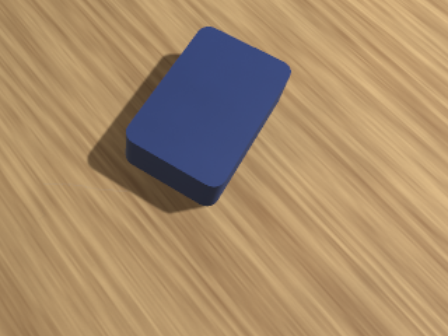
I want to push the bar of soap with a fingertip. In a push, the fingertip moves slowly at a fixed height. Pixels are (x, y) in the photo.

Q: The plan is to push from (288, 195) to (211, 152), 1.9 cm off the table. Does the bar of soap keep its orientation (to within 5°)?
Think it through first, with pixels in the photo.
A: In the photo, it goes mostly left.
The center of mass is at (207, 112). Projected to the push's height, it's at (209, 107).
The push's line passes below the center of mass.
Pushing left, below the center of mass, turns it clockwise.
Answer: No.
